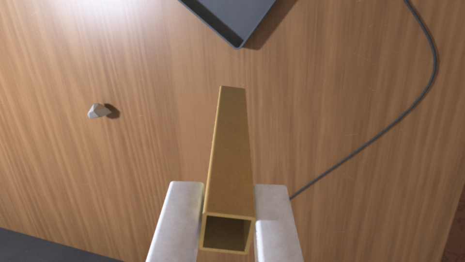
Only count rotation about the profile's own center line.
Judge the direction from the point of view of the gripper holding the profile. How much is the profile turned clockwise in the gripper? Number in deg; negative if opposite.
5.7
